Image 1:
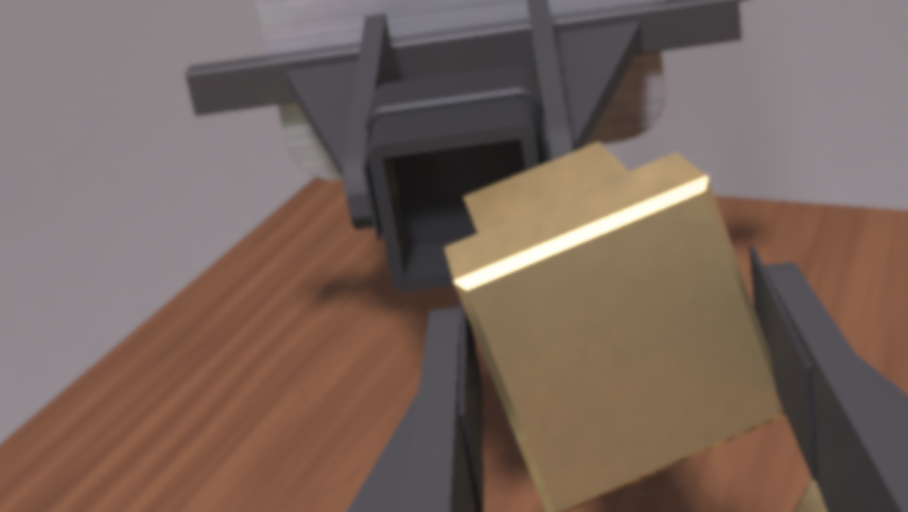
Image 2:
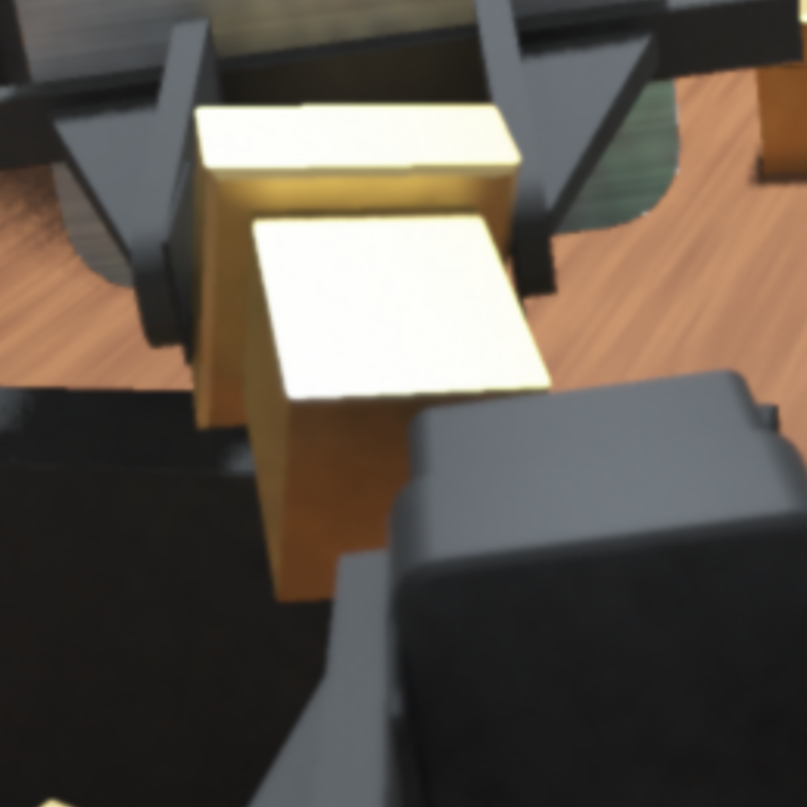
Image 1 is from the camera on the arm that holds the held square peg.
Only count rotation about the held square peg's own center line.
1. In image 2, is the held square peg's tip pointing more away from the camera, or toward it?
toward
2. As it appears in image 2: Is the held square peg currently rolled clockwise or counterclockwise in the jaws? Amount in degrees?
12° clockwise
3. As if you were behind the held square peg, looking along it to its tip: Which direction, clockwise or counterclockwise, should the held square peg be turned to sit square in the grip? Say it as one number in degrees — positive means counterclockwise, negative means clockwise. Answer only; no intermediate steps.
-12
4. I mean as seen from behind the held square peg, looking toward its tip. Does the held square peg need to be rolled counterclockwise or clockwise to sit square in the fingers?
clockwise
